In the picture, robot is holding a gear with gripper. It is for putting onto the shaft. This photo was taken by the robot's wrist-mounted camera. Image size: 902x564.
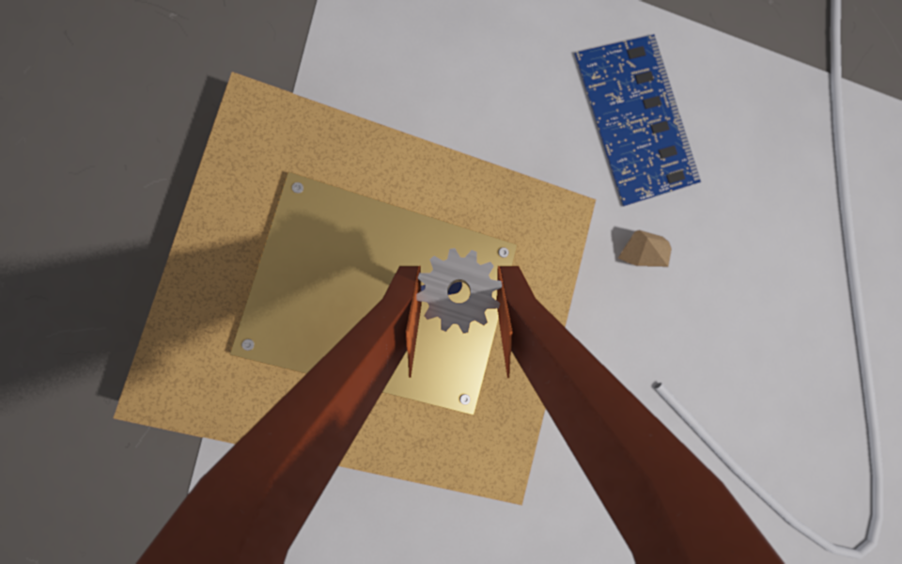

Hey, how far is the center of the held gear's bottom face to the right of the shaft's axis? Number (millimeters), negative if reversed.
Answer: +1

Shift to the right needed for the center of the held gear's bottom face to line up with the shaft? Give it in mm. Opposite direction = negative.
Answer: -1

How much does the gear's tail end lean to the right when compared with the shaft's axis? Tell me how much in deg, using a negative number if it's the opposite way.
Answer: -13

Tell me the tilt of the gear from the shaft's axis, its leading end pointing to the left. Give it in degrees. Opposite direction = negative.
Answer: -13

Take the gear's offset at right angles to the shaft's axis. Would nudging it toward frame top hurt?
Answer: No

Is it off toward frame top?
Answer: No

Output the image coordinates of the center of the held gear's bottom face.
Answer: (458, 292)

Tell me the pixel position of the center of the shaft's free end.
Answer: (453, 284)

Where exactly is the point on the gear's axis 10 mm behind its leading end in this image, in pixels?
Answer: (458, 291)

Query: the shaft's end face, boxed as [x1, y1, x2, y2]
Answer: [443, 275, 462, 294]

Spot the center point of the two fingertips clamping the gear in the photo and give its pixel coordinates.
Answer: (459, 284)

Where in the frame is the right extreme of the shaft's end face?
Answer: (462, 284)

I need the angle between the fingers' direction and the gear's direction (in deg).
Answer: 28

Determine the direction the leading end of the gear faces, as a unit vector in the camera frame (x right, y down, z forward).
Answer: [0.02, 0.06, 1.00]

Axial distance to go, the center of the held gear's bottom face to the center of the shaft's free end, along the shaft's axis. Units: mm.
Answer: Hard to tell when looking along the axis: roughly 0 to 9 mm. A look from the side would help.

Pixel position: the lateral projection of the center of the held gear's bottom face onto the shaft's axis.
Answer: (455, 284)

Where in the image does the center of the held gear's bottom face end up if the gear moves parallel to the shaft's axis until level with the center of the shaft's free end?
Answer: (456, 293)
